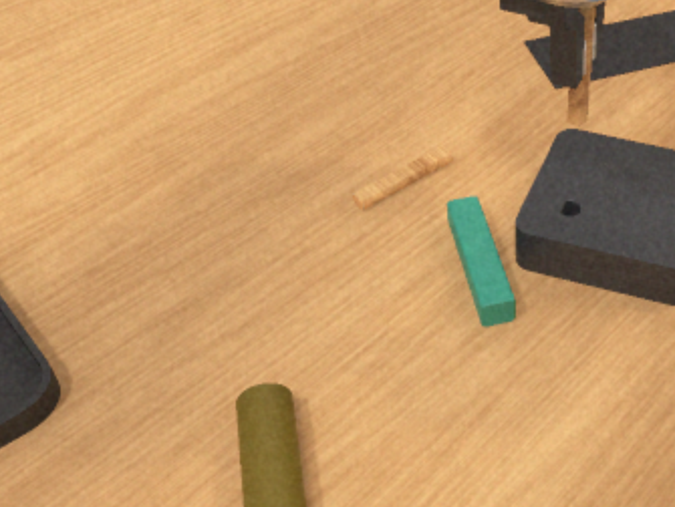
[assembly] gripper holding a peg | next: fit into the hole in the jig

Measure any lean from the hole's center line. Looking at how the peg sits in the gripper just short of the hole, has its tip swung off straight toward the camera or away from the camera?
Its tip has swung 2° toward the camera.

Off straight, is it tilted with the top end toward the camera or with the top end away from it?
Top away

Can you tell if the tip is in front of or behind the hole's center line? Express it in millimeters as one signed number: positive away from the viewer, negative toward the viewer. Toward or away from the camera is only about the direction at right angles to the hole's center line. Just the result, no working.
0.6

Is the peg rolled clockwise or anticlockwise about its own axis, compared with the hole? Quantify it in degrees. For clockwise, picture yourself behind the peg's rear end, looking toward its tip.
Can't tell exactly from this view: probably between 28 deg clockwise and 5 deg anticlockwise. I'd look again from closer, or from another side.
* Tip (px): (576, 119)
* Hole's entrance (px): (569, 207)
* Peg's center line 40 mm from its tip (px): (582, 23)
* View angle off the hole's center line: 47 deg
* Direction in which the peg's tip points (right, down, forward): [-0.05, 0.76, 0.65]
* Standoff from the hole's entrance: 44.0 mm
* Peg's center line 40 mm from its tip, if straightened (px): (580, 25)
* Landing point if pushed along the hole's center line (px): (572, 207)
